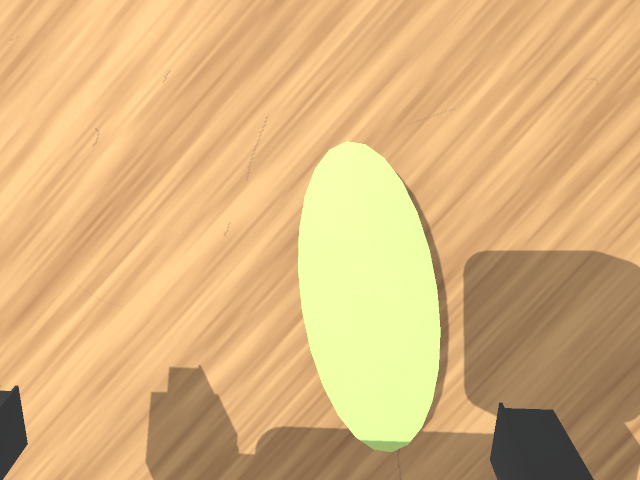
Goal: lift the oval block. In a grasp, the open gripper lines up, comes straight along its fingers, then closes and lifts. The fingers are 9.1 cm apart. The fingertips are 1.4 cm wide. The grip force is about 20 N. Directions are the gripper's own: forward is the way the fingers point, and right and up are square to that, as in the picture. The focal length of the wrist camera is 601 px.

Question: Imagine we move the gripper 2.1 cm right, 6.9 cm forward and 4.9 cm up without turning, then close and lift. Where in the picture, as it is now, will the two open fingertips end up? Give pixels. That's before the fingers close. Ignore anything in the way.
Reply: [197, 111] and [530, 123]

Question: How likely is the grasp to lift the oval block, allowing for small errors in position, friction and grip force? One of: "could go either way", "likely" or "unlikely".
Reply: unlikely

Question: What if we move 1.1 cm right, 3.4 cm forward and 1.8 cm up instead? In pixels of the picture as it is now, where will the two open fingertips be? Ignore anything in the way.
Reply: [126, 263] and [512, 276]

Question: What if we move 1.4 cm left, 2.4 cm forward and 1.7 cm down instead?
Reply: [22, 412] and [401, 425]
